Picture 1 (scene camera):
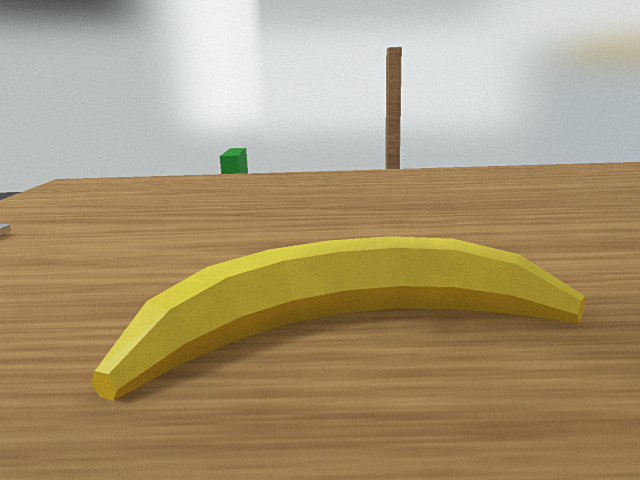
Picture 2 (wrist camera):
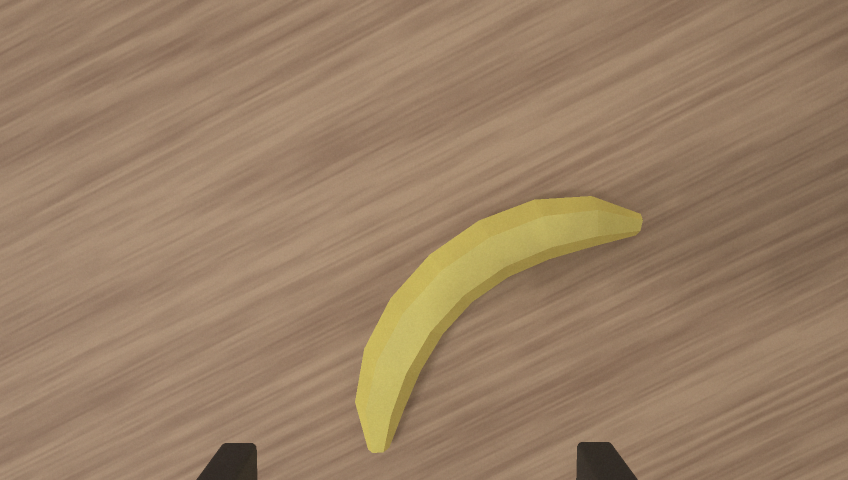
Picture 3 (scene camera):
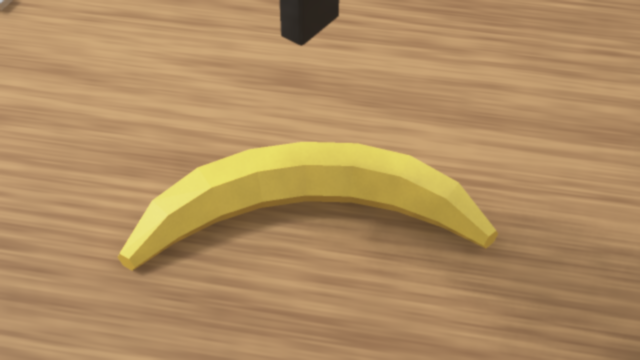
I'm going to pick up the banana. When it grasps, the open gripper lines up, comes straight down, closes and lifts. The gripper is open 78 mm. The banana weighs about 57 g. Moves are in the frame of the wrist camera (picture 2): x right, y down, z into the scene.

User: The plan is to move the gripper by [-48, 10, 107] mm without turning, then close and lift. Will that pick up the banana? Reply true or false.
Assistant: false

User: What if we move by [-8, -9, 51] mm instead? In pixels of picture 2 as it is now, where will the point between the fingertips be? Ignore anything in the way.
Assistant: [394, 391]

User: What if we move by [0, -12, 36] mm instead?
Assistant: [418, 393]
